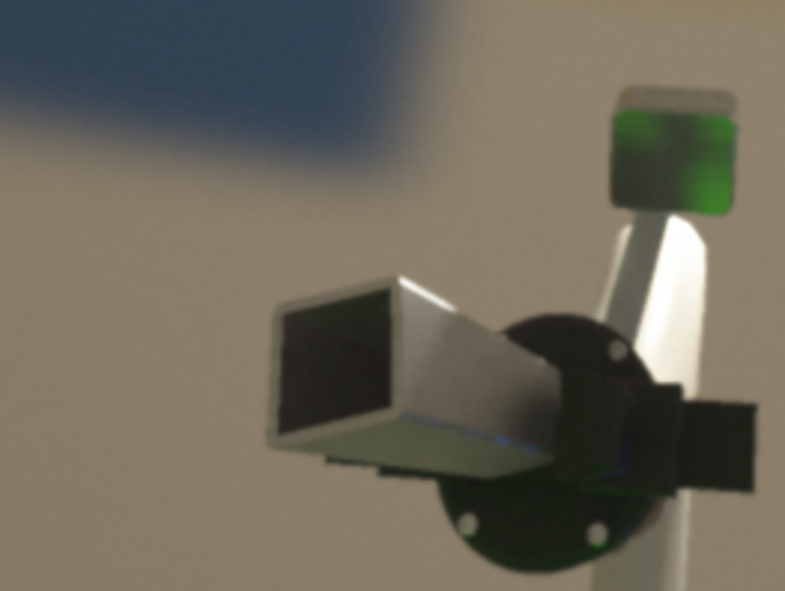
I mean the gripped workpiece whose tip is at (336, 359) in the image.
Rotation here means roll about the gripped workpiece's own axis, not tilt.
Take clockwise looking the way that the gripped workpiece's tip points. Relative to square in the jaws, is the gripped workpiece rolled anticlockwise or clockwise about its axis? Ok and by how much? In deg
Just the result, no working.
16° clockwise
